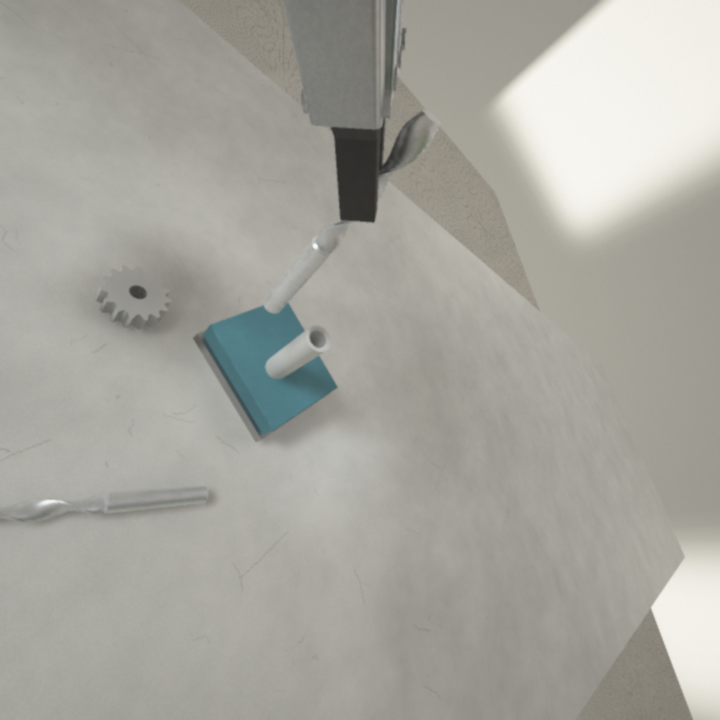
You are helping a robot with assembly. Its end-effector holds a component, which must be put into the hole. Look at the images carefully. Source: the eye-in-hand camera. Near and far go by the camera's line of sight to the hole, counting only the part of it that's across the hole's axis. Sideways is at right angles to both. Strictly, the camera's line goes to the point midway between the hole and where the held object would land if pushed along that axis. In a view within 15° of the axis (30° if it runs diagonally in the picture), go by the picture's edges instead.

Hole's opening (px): (318, 338)
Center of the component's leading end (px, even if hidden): (271, 306)
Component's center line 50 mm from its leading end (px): (334, 231)
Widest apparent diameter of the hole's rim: 19 px
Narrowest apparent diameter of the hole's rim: 15 px
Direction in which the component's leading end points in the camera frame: [-0.62, 0.42, 0.67]
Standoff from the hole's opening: 4.1 mm
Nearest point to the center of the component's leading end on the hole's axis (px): (323, 335)
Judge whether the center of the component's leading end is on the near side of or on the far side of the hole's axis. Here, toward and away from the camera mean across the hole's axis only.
Near side
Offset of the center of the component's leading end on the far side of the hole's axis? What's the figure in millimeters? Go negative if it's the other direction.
-11.5
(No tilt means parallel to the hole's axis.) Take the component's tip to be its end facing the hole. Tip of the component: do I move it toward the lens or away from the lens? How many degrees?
Away from the lens, 8°
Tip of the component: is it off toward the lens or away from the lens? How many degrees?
Toward the lens, 8°
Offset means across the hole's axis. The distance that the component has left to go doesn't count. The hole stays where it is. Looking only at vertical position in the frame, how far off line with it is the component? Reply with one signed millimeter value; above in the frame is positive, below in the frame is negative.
+25.5 mm
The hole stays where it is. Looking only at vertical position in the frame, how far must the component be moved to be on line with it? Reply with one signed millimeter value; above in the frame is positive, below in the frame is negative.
-25.5 mm
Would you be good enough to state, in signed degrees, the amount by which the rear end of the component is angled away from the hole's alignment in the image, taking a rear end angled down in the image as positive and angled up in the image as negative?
-3°
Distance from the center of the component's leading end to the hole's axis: 27.9 mm
